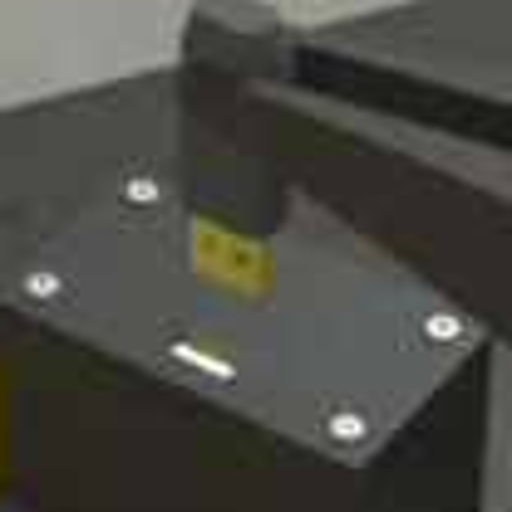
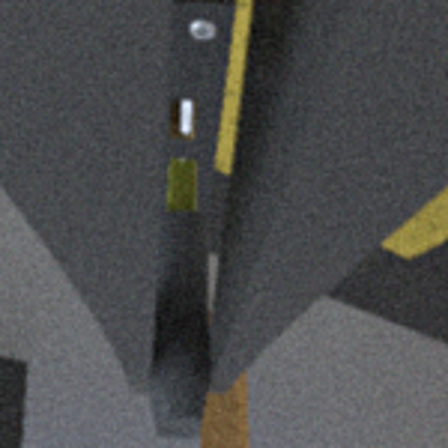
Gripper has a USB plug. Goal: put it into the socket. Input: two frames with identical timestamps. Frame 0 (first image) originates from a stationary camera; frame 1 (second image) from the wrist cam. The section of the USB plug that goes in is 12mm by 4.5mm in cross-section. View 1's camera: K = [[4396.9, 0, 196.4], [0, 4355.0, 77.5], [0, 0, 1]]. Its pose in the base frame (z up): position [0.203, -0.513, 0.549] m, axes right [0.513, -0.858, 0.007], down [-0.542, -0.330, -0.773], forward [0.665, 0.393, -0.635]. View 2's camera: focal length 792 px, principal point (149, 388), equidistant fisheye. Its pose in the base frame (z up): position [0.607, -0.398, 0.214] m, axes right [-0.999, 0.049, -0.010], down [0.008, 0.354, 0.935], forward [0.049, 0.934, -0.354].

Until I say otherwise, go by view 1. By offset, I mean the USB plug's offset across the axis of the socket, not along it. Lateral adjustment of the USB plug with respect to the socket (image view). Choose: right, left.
Left

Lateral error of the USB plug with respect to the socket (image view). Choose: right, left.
Right

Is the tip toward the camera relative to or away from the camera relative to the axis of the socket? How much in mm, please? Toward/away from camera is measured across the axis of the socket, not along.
Toward, 1.8 mm

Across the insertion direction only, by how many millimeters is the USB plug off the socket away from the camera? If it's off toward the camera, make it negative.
-1.8 mm
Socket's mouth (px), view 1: (206, 353)
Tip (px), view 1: (233, 274)
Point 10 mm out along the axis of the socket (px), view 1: (206, 303)
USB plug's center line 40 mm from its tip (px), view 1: (236, 55)
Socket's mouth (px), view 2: (182, 120)
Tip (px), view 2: (181, 177)
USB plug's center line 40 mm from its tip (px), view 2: (178, 382)
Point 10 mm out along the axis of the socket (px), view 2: (182, 159)
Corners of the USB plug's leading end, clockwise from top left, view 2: (169, 157), (195, 158), (191, 195), (167, 195)
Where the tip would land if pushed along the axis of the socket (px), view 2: (180, 106)
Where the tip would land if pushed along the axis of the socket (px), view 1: (232, 362)

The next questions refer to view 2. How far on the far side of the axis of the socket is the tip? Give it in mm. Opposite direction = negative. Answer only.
-4.2

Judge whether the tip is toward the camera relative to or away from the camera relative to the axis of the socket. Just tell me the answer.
Toward

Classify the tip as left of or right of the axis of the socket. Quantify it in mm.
Left, 0.4 mm
